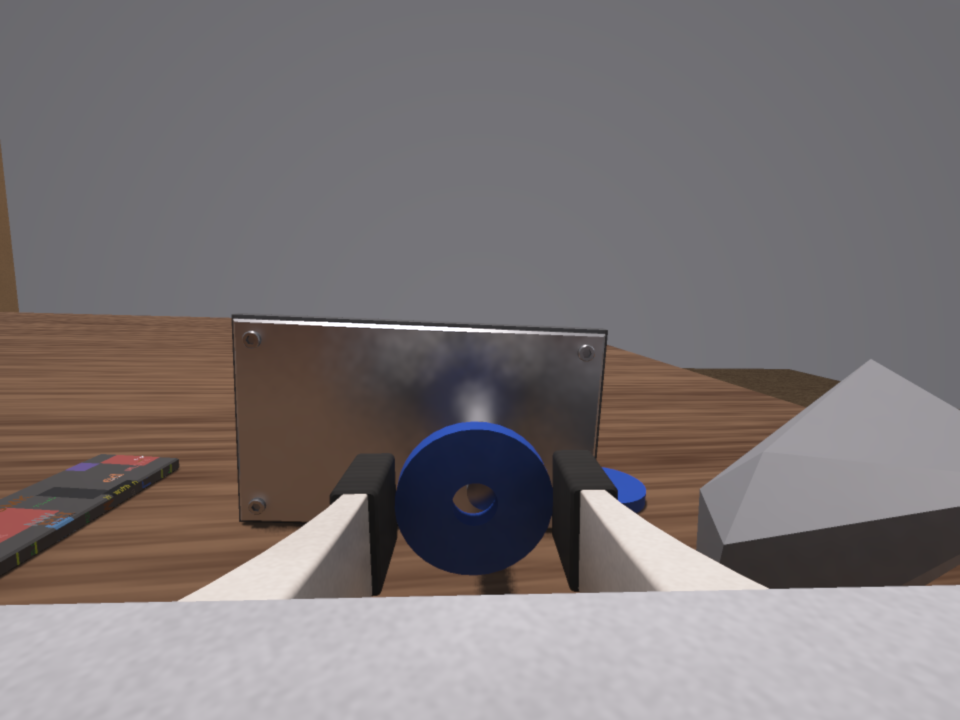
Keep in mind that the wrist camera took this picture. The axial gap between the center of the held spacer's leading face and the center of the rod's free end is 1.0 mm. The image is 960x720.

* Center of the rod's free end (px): (486, 492)
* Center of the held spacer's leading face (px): (473, 493)
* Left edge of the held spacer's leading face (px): (397, 500)
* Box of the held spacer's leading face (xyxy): [397, 421, 548, 560]
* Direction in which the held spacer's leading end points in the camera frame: [-0.06, -0.21, 0.98]
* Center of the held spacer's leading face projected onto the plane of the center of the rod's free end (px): (473, 491)

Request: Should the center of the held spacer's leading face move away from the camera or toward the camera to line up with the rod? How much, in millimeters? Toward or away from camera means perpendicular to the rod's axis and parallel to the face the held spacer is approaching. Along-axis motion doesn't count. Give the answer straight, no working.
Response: Away, 0.4 mm

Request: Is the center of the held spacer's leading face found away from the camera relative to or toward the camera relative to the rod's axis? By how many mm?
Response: Toward, 0.4 mm

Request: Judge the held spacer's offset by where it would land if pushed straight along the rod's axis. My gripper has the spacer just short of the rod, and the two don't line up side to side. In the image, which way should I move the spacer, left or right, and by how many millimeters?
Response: Right, 2.7 mm

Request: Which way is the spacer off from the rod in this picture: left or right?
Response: left

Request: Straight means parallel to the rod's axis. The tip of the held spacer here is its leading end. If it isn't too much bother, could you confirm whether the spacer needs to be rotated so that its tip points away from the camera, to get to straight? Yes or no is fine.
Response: Yes

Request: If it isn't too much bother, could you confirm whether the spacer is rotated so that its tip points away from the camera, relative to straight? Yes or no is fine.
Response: No

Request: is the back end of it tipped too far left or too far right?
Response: right

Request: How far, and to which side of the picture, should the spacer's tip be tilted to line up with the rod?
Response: 2° to the right
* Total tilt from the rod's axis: 3 degrees
